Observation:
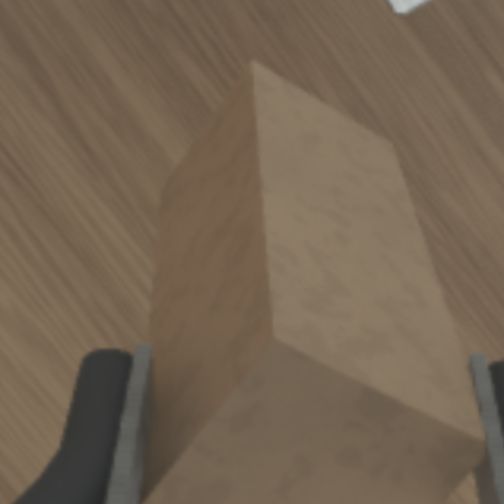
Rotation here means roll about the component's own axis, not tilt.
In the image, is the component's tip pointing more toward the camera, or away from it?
away
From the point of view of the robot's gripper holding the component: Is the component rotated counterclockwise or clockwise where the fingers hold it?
clockwise
